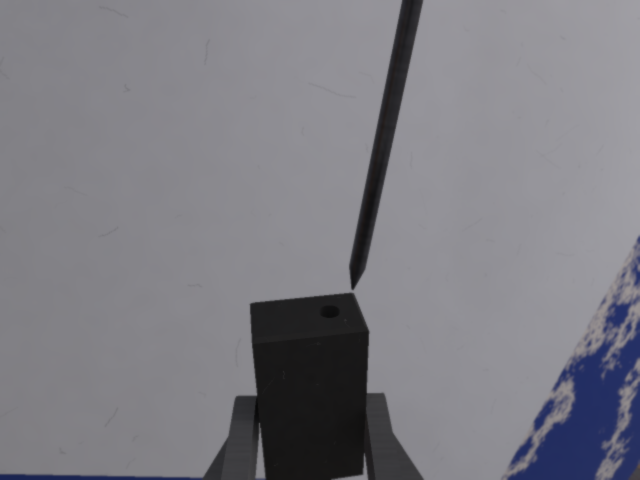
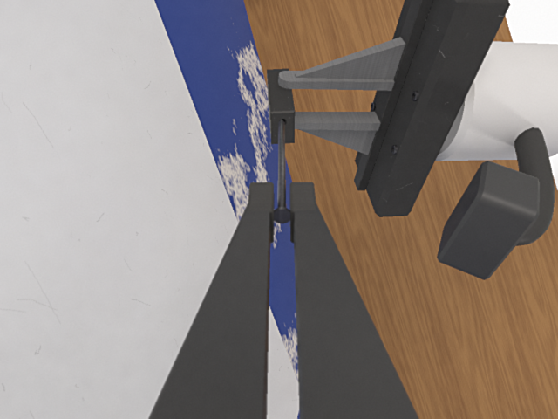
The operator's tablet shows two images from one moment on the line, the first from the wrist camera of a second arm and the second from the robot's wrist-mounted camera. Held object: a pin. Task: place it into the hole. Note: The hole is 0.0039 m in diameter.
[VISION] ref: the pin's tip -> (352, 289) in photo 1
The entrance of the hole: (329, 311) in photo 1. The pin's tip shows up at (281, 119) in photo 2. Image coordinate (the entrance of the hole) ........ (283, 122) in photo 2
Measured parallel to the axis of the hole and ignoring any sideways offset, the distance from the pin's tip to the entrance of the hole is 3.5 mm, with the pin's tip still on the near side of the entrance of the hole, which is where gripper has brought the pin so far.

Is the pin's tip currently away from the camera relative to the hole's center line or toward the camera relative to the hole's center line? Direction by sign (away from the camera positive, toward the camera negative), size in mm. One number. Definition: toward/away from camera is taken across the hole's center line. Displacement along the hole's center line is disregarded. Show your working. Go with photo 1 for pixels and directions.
Photo 1: leading end at (352, 289), hole at (329, 311)
Photo 2: leading end at (281, 119), hole at (283, 122)
Let g be the gap along the axis, d the offset away from photo 1's camera, and s the offset to the right in photo 1
s ≈ 4.1 mm
In photo 1 it looks 3.8 mm out along the axis: 0.81 g + 0.59 d - 0.02 s = 3.8
In photo 2 it looks -0.6 mm across the axis (right is positive): -0.96 d + 0.28 s = -0.6
Solving: g = 3.5 mm, d = 1.8 mm
So: 1.8
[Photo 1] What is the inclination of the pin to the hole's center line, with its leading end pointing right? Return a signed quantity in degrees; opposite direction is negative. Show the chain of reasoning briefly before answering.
Leading end at (352, 289)
30 mm back along its center line: (387, 120)
If it were straight, that would be at (355, 121)
The difference has a component of 33.0 px right
At about 6.6 px/mm, that's 33.0 / 6.6 = 5.0 mm
Its back end leans asin(5.0 / 30) = 10° that way, so its leading end points left
So: -10
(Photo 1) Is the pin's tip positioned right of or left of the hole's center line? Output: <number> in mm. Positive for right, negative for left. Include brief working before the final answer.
Leading end at (352, 289), hole at (329, 311)
Gap along the axis ≈ 3.5 mm
Pushed straight in, it lands at (352, 305)
Its miss has a component of 22.7 px right
Scale that way ≈ 5.56 px/mm
Offset = 22.7 / 5.56 = 4.1 mm
So: 4.1
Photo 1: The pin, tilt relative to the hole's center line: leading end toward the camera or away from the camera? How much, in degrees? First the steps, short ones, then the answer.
If it were straight, the pin would be seen about 57° from end-on
It's seen about 63° from end-on
Its back end leans 63 - 57 = 6° away from the camera, so its leading end points toward the camera
So: toward, 6°
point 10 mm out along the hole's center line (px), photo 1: (329, 263)
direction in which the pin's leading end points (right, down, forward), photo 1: [-0.15, 0.91, 0.37]
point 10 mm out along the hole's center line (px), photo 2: (284, 135)
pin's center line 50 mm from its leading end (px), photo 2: (281, 178)
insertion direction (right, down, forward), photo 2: [-0.06, -0.74, 0.66]
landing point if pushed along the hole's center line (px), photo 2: (280, 114)
